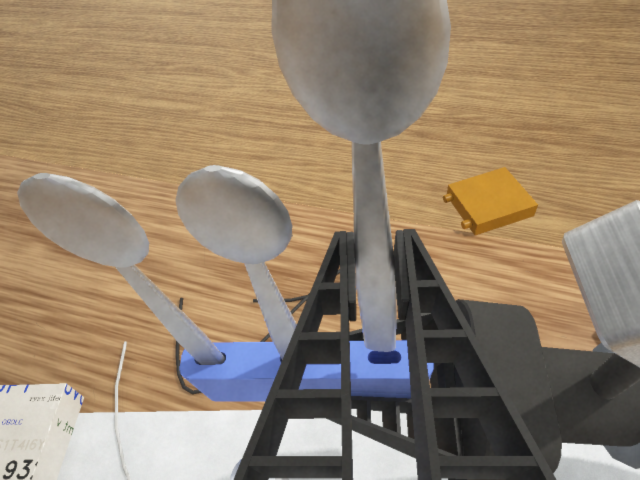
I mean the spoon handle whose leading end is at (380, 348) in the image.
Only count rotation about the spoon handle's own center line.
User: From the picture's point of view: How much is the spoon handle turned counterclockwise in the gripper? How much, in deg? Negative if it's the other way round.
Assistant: -7
